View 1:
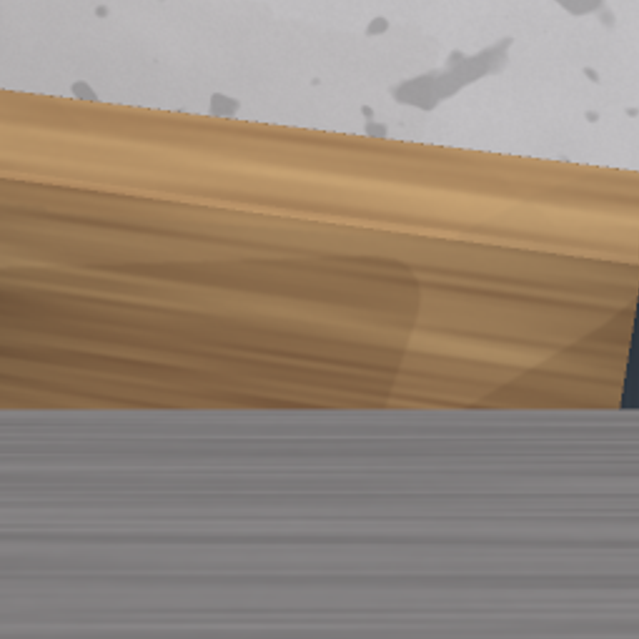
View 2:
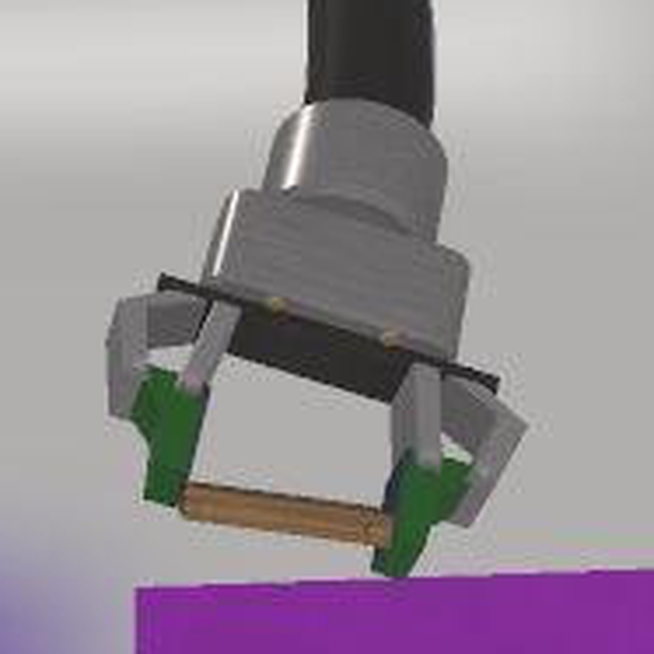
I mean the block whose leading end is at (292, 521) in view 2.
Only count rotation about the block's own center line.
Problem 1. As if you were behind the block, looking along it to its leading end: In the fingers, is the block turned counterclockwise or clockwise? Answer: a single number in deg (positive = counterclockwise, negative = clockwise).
-10
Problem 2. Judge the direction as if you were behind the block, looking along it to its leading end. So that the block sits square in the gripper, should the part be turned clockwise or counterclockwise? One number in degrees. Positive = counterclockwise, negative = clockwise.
10
